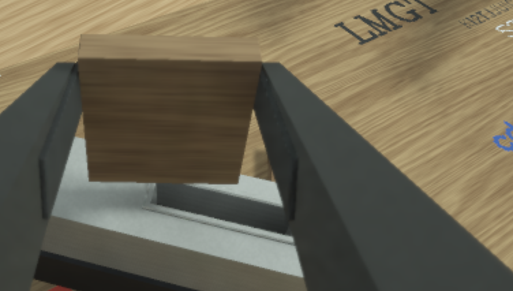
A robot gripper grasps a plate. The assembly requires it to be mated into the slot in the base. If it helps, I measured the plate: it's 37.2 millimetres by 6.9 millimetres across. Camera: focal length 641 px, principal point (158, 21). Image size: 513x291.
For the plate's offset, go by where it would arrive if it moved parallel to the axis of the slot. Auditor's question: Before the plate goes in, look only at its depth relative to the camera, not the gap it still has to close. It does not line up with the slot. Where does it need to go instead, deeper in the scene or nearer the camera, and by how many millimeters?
Nearer the camera, 2 mm

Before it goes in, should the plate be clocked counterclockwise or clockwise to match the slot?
clockwise

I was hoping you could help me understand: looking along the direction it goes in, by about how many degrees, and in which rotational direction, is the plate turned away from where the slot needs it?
13° counterclockwise

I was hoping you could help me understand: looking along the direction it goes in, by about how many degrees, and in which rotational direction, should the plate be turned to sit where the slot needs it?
13° clockwise

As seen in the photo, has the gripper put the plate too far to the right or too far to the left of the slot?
It has put it too far to the left.

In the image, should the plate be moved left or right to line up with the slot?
Right

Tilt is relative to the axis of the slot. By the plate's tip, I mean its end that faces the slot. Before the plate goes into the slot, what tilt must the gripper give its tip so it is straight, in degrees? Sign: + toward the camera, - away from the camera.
-9°
